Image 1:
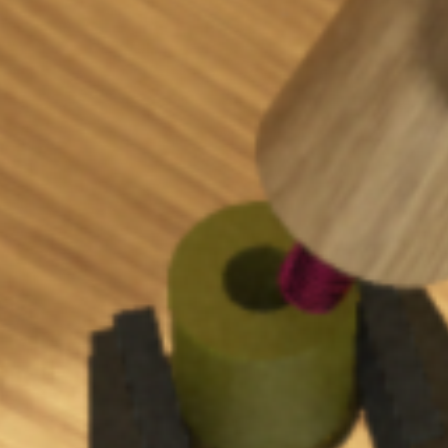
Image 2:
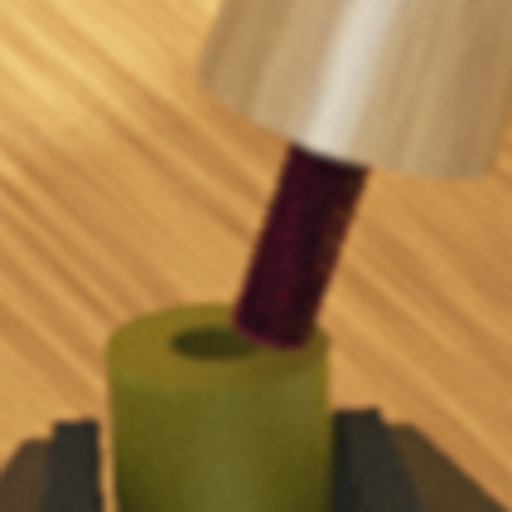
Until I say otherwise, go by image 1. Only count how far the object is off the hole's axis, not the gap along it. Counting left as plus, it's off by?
-5.3 mm
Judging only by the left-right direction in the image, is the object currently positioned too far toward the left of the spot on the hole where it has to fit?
No
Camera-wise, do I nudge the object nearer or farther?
farther
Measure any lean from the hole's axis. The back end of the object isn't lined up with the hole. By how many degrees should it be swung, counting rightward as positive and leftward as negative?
-18°
